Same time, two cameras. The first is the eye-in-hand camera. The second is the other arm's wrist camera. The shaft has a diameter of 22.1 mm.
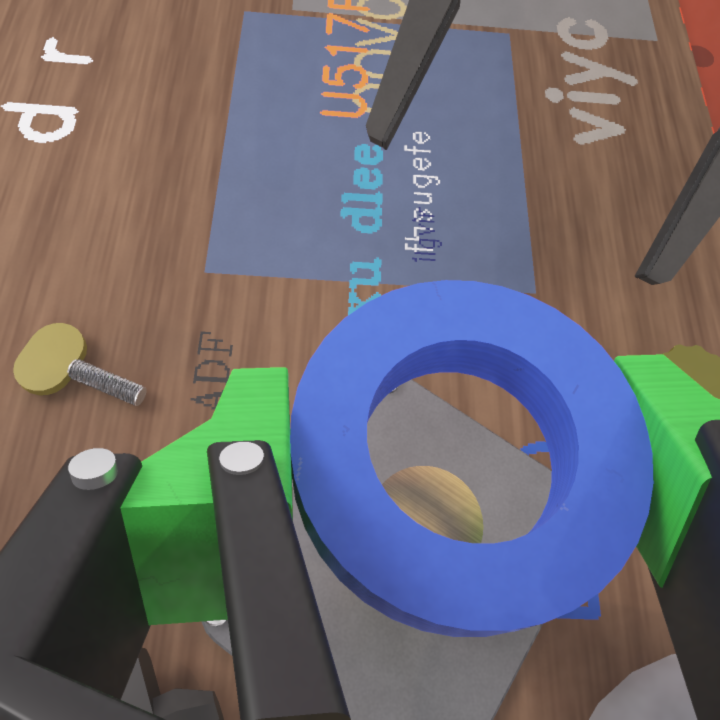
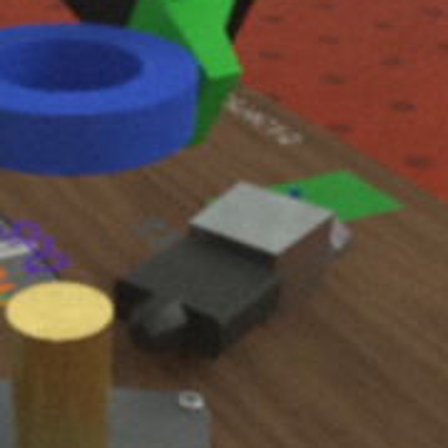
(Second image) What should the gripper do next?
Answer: Shift the held ring 2.0 mm left. Then slide it straight on.
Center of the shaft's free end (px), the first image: [426, 521]
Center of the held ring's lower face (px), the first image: [456, 459]
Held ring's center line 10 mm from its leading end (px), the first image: [473, 435]
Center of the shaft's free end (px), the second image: [59, 309]
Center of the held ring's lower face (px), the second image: [67, 122]
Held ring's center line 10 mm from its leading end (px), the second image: [66, 65]
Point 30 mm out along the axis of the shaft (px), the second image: [57, 171]
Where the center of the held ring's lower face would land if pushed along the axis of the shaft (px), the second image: [69, 307]
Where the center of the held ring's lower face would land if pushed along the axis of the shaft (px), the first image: [415, 521]
